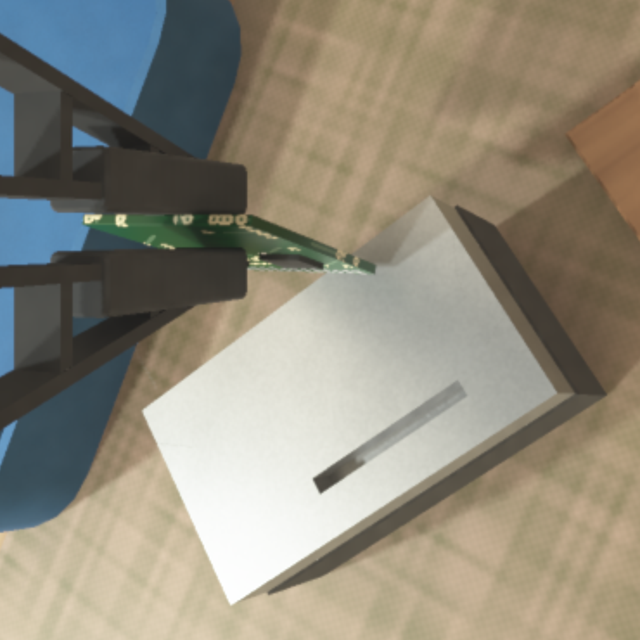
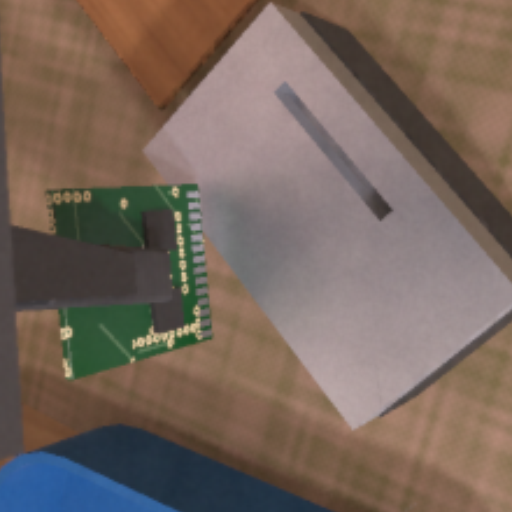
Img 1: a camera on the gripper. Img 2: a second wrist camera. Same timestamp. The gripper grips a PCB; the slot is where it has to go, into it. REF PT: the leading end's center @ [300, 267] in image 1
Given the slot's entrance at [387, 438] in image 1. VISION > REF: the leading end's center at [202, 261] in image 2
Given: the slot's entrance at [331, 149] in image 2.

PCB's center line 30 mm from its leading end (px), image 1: [198, 232]
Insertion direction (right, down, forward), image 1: [0.43, 0.15, 0.89]
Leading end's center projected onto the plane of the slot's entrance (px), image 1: [304, 268]
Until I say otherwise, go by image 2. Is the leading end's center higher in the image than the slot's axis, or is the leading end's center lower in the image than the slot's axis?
Lower
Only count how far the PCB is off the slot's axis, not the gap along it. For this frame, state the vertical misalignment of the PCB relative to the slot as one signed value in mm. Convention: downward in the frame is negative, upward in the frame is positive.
-19.7 mm
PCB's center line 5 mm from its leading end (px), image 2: [187, 264]
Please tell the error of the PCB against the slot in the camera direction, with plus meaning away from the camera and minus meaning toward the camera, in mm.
+26.1 mm
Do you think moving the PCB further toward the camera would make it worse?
No
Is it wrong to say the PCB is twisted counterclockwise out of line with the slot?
Yes
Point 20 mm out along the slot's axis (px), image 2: [278, 143]
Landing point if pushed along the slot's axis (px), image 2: [207, 261]
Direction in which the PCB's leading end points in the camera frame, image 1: [0.45, 0.20, 0.87]
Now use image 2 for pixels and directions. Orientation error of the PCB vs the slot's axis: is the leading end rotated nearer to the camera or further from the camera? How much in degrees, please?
Nearer, 3°
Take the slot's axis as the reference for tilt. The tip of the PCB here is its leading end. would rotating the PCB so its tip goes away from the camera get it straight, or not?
yes
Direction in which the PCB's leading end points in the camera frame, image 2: [0.54, -0.11, 0.83]
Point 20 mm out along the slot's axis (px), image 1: [332, 443]
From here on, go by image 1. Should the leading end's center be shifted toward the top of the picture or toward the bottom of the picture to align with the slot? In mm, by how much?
Down, 26.8 mm
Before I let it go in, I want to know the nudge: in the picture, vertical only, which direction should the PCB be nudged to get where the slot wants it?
Down
